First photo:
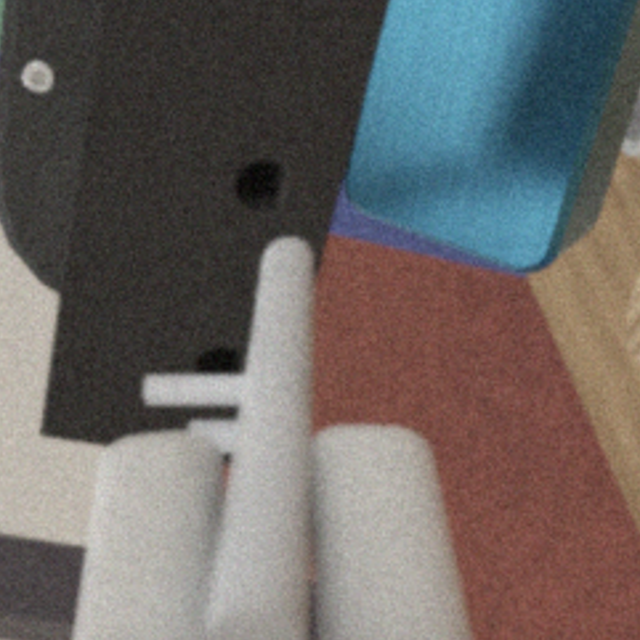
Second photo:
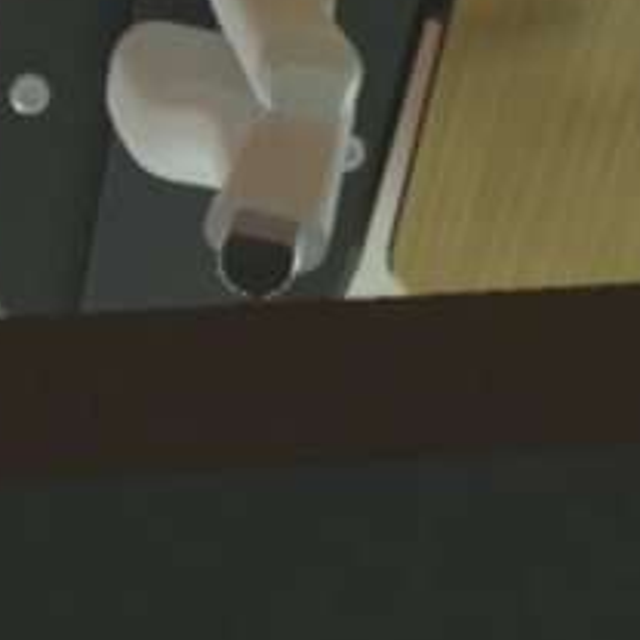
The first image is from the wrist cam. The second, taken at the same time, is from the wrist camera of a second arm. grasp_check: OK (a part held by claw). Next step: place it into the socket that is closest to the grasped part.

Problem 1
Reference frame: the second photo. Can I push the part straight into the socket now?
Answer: No. Tilt the part's tail end 10° left and 8° to the near side, pivoting on its tip. Twist it 13° clockwise, as seen from its tail end. Shift the part 3.7 mm left. Then guide it straight in.
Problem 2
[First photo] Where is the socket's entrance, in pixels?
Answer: [264, 188]
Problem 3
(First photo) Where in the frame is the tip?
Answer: [291, 266]
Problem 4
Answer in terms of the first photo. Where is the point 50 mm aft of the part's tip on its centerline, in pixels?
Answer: [265, 581]
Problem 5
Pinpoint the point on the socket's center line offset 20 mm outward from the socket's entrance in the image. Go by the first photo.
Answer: [269, 289]
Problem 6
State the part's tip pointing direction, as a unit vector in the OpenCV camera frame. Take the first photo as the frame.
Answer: [0.05, -0.34, 0.94]
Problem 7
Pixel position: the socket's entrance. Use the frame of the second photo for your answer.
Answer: [233, 444]
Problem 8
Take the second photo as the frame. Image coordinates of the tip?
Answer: [257, 259]
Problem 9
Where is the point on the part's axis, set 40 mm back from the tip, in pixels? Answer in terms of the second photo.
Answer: [300, 138]
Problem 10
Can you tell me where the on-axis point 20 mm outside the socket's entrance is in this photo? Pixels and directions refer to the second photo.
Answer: [202, 290]
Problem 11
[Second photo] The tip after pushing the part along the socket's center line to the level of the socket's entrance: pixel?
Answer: [305, 421]
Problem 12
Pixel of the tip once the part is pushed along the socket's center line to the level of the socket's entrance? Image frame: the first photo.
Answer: [282, 157]
